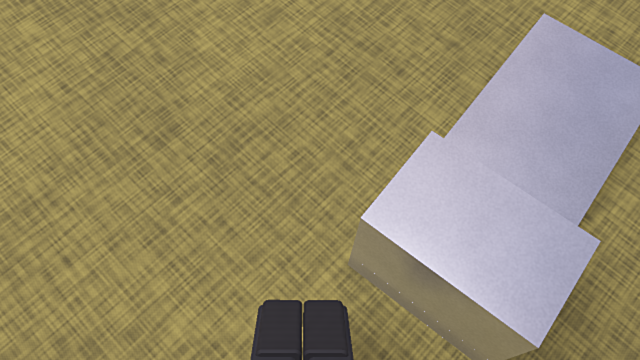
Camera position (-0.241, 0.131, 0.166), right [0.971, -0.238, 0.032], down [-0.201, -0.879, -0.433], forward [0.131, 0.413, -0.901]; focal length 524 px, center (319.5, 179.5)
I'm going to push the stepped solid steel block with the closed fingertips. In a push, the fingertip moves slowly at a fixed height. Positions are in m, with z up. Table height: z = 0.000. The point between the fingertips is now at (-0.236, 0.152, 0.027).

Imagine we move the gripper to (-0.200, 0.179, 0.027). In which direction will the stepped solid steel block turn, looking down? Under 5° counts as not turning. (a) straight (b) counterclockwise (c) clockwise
c
